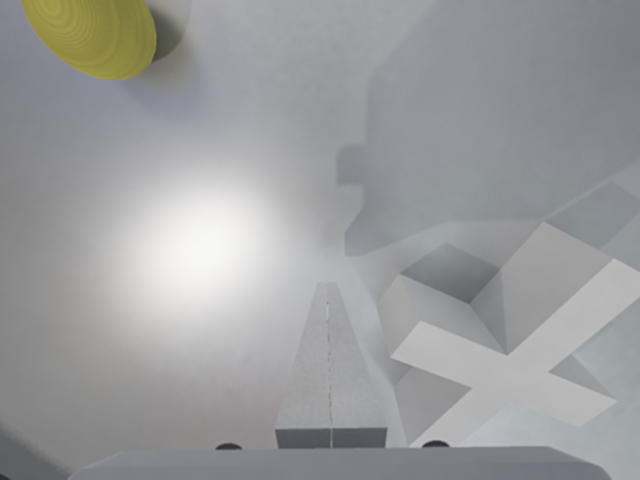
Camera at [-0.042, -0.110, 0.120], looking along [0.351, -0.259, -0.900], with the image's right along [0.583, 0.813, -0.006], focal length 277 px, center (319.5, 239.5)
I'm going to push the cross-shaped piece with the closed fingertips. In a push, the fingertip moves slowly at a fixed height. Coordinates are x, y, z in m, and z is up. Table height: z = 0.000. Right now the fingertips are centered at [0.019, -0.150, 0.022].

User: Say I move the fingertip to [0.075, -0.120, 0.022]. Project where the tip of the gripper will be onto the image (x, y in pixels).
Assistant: [448, 341]

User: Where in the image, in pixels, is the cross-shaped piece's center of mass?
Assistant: [488, 350]

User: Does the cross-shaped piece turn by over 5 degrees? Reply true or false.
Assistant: false

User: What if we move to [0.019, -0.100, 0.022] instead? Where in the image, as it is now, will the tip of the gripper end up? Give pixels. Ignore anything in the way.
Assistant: [433, 231]

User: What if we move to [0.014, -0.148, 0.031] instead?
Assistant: [325, 293]

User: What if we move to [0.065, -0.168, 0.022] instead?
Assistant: [350, 370]
